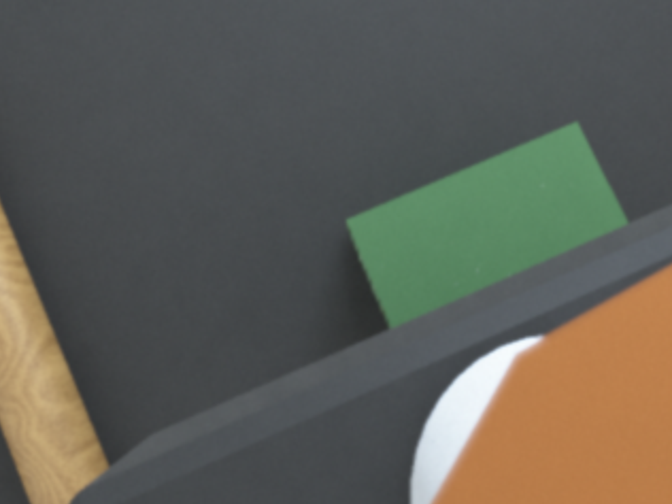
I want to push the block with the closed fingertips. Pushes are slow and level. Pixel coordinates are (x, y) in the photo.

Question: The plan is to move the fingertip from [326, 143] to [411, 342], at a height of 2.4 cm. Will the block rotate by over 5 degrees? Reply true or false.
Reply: true

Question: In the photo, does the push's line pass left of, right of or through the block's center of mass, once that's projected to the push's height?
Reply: Left of it

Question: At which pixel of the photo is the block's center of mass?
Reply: [479, 235]
